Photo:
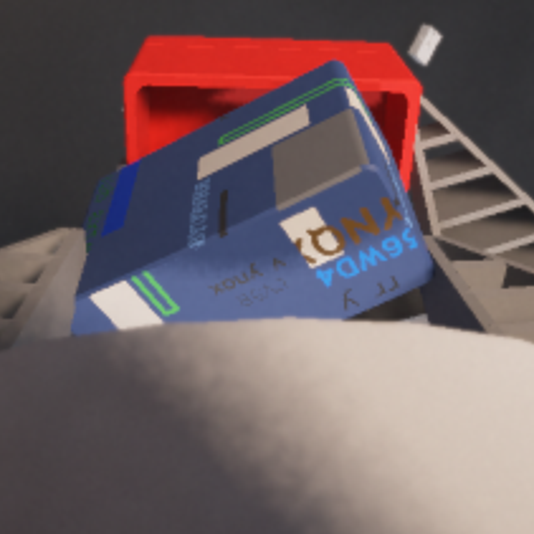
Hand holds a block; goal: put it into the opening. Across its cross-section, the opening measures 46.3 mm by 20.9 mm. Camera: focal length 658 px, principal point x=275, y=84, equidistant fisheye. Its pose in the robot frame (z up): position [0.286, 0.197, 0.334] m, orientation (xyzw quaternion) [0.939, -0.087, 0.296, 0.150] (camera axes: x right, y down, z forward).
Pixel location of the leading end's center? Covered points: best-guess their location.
x=240, y=170
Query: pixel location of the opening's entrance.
x=271, y=146
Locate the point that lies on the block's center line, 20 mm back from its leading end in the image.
x=240, y=246
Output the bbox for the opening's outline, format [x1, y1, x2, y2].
[135, 84, 410, 200]
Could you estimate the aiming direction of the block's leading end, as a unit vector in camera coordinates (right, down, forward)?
[-0.04, -0.41, 0.91]
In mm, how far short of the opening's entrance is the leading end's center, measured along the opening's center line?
7.2 mm
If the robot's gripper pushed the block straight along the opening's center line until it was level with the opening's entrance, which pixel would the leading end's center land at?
x=241, y=151
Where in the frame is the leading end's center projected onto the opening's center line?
x=273, y=164
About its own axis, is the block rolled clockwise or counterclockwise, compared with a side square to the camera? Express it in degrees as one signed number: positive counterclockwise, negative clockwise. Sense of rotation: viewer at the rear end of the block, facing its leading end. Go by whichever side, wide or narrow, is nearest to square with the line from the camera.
30.8
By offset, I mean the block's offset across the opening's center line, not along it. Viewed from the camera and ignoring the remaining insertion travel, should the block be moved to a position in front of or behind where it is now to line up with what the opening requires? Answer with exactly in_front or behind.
in_front
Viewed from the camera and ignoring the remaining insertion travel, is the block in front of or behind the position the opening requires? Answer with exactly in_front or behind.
behind
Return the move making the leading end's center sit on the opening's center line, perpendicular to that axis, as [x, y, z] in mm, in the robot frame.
[4.4, 0.5, 2.9]
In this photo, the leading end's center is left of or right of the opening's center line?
left
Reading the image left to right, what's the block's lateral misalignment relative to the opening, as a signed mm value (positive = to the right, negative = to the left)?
-5.3 mm
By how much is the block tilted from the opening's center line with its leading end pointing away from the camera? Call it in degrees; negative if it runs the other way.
-4.9
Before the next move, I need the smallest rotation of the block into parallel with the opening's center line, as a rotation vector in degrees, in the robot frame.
[-4, 1, -3]
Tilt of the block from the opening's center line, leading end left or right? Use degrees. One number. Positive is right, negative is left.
0.4
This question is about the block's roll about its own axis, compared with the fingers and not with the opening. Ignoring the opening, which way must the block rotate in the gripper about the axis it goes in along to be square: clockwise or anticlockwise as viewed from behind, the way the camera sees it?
clockwise
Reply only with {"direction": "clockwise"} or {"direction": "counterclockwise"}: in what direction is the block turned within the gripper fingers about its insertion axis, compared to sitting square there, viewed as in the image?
{"direction": "counterclockwise"}
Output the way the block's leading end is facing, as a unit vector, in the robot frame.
[0.55, 0.09, -0.83]
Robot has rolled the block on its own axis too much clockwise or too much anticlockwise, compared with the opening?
anticlockwise
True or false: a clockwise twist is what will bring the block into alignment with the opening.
True
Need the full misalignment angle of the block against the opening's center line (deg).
5.0
